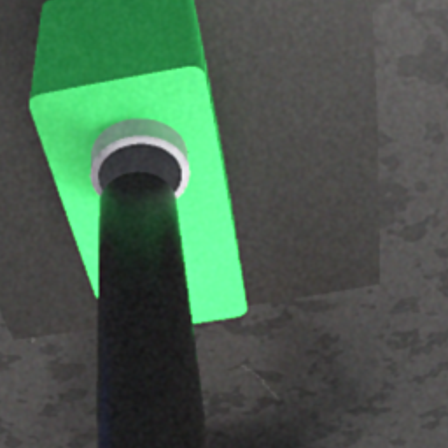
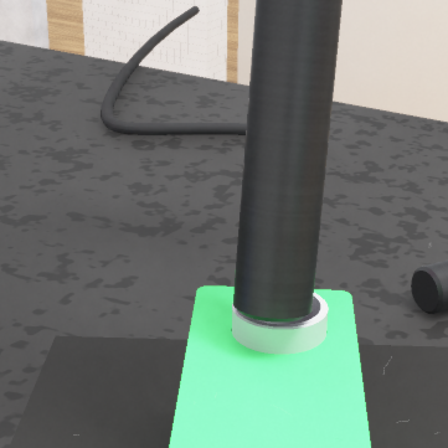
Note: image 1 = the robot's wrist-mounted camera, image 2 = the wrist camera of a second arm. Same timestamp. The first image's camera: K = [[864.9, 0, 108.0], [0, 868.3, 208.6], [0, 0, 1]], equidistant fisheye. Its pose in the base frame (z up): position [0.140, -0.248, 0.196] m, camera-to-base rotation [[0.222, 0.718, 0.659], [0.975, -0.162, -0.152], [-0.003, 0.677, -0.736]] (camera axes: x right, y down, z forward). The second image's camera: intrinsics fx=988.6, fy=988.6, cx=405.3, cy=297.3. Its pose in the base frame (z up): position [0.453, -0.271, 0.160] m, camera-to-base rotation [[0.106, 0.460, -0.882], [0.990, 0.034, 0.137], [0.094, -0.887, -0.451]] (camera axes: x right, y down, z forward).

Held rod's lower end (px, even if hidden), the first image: (137, 203)
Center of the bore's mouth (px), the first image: (140, 176)
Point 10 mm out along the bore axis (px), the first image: (141, 208)
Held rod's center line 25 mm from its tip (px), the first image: (141, 271)
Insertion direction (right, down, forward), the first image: [0.00, -0.68, 0.74]
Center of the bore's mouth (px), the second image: (280, 304)
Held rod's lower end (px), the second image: (272, 311)
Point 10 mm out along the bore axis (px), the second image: (282, 264)
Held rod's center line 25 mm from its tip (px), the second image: (282, 197)
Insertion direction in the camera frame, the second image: [-0.09, 0.89, 0.45]
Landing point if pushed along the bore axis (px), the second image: (272, 317)
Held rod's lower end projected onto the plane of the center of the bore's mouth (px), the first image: (137, 198)

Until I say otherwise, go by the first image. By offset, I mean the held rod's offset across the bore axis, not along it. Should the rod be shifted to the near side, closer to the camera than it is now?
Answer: Yes

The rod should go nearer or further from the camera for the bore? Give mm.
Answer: Nearer, 6.2 mm.

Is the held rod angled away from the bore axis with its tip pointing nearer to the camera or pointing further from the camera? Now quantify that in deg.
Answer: 11° further

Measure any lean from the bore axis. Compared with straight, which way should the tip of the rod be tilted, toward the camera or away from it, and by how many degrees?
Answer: Toward the camera, 11°

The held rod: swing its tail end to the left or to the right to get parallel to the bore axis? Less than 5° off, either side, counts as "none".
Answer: none

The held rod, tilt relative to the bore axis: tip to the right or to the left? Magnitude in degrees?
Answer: 1° left
